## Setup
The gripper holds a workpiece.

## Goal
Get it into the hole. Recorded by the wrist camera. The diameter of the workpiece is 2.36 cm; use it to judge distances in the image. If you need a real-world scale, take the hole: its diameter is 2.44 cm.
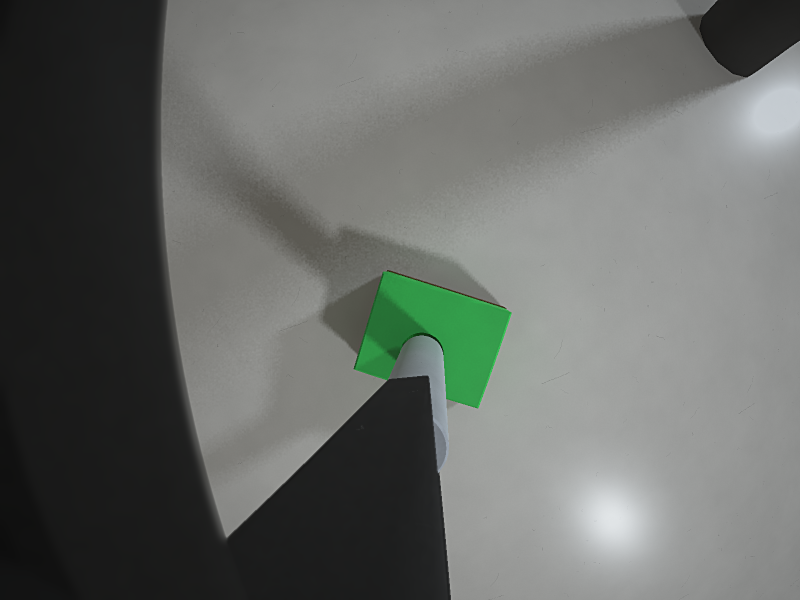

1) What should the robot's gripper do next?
It's lined up and straight, so push it straight in.
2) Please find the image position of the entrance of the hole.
[421, 354]
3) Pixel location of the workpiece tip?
[421, 357]
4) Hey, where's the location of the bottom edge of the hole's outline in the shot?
[421, 375]
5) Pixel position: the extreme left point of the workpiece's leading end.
[399, 356]
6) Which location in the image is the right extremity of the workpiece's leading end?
[443, 357]
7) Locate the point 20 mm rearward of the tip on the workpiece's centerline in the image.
[420, 365]
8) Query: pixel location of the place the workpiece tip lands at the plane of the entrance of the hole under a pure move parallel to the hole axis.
[421, 354]
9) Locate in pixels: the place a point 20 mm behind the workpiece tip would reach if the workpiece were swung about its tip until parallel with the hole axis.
[420, 365]
